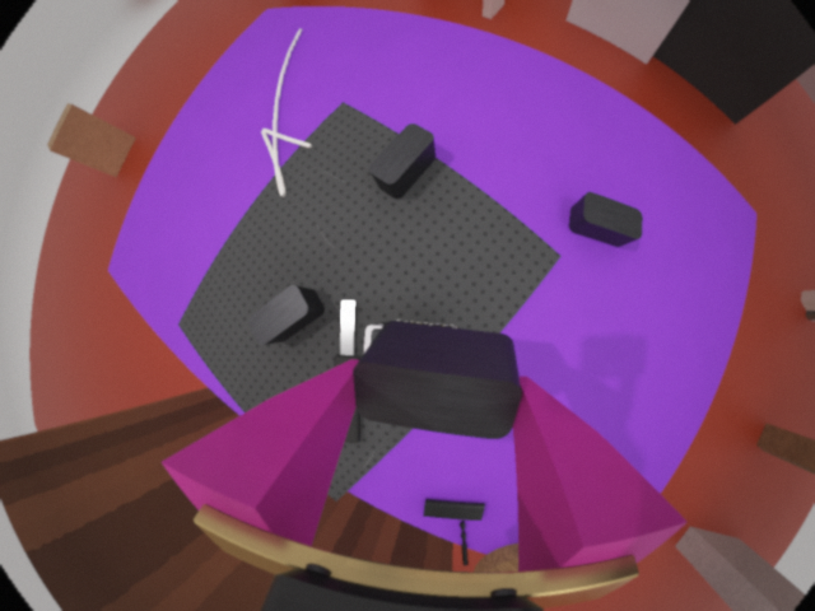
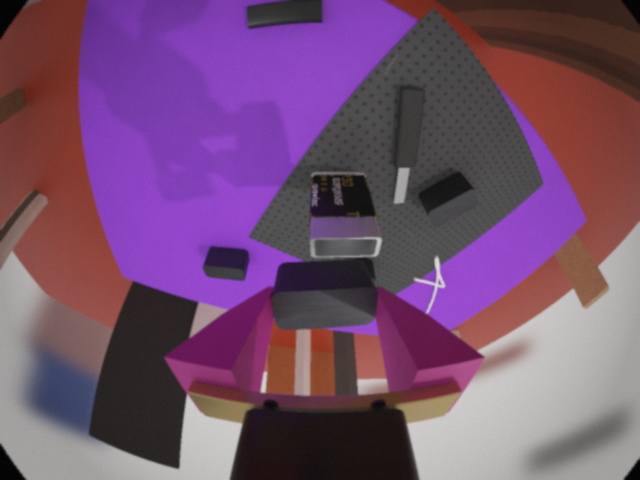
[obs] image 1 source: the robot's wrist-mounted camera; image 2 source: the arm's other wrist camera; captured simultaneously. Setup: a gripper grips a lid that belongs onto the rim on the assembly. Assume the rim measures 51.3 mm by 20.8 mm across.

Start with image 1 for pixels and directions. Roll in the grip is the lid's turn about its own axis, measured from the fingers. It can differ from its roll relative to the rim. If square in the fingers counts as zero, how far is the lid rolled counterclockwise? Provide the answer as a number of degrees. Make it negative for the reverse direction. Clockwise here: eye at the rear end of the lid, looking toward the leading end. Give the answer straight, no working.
+1
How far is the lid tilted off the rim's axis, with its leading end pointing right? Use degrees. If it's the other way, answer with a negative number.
+6
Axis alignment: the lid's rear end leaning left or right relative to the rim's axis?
left
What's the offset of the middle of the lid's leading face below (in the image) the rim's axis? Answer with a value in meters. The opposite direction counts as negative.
-0.001
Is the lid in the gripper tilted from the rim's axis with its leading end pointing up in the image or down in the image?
up
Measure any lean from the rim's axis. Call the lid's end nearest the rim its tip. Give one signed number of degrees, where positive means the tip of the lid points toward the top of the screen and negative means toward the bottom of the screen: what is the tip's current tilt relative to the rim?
24
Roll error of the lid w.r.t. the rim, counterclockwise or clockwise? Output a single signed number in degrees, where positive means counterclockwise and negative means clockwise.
0
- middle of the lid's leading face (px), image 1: (445, 354)
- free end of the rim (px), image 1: (411, 349)
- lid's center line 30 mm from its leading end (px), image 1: (435, 397)
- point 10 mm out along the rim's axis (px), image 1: (409, 351)
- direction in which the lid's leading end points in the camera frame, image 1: [0.21, -0.38, 0.90]
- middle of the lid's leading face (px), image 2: (321, 278)
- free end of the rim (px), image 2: (345, 247)
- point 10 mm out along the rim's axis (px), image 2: (346, 258)
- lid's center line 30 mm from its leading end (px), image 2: (325, 306)
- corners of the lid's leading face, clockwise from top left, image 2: (276, 262), (365, 258), (362, 292), (280, 296)
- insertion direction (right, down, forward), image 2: [-0.02, -0.73, 0.69]
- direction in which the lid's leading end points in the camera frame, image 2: [-0.08, -0.38, 0.92]
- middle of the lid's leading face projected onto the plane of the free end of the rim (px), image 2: (321, 250)
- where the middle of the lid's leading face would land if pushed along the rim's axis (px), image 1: (446, 348)
